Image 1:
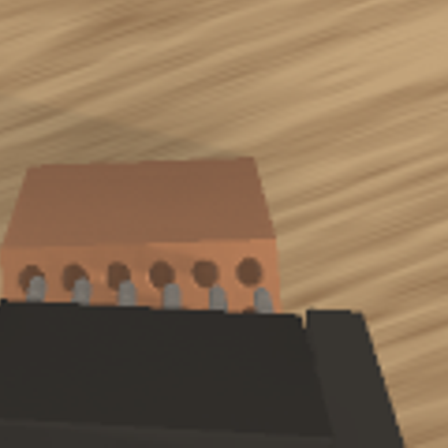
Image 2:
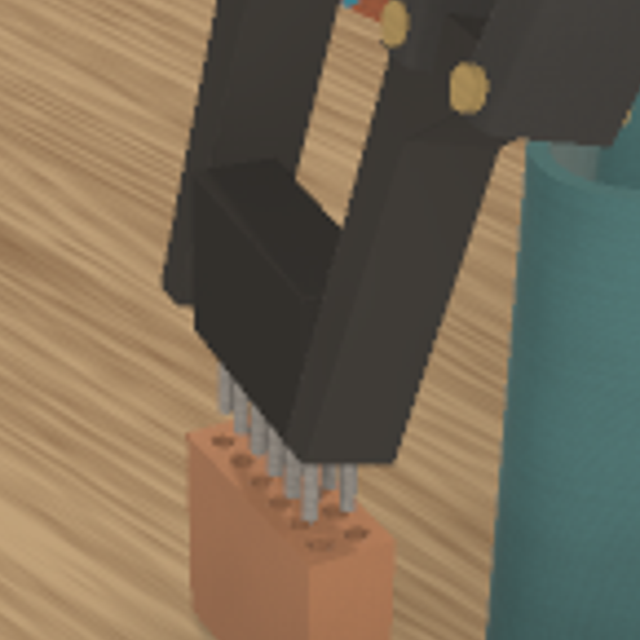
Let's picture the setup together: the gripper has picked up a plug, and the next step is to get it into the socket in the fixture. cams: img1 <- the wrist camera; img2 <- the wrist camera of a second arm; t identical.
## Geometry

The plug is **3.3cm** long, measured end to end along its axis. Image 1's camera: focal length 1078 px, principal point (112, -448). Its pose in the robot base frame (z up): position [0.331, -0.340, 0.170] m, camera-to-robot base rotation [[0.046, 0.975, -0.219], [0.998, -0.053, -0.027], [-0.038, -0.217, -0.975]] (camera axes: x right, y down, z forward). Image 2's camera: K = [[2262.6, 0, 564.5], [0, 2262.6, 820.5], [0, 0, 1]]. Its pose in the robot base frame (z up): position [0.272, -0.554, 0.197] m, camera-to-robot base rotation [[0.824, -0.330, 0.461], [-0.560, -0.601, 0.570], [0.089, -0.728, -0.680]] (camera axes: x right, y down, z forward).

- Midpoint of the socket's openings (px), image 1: (140, 302)
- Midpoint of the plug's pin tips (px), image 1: (149, 316)
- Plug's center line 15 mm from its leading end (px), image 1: (147, 390)
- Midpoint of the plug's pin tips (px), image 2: (285, 457)
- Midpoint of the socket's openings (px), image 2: (288, 485)
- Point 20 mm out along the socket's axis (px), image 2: (289, 348)
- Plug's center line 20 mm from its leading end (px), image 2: (287, 318)
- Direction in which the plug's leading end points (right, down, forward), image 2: [-0.10, 0.73, 0.68]
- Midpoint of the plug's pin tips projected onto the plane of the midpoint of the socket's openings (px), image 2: (285, 481)
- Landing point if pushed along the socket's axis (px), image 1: (149, 302)
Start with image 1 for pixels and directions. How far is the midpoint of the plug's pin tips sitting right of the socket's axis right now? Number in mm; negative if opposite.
1
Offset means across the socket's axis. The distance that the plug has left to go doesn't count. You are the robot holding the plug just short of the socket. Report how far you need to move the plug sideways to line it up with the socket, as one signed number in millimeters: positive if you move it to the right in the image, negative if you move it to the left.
-1 mm
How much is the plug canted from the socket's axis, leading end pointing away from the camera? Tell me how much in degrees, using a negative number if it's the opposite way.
-1
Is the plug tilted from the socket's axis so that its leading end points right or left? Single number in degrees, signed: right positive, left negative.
0
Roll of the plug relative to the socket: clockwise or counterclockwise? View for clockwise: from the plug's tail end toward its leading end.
Clockwise
